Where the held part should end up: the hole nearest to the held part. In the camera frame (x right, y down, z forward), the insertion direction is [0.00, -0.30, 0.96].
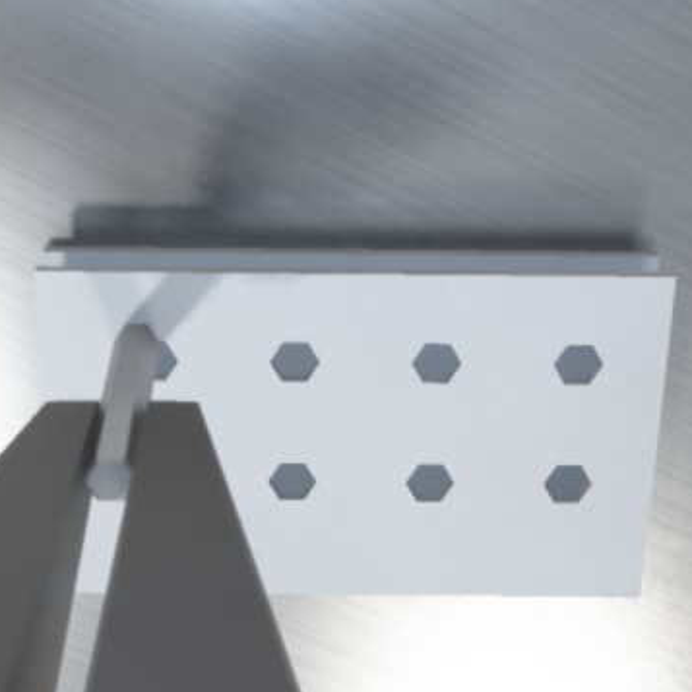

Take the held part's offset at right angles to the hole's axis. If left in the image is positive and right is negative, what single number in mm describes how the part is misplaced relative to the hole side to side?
+2.6 mm

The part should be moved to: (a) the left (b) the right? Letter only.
b

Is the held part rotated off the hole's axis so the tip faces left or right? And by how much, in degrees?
0°

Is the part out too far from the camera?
No

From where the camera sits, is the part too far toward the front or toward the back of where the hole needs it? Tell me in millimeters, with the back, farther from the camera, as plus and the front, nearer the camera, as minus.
-2.5 mm
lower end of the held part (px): [136, 341]
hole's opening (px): [153, 360]
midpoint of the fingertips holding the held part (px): [124, 422]
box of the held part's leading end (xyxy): [115, 322, 158, 359]
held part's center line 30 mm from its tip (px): [115, 456]
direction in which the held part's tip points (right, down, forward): [0.00, -0.30, 0.95]
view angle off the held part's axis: 25°

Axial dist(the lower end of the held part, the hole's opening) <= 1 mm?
yes
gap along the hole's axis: 0.2 mm
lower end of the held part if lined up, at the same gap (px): [153, 361]
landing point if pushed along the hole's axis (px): [137, 340]
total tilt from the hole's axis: 0°
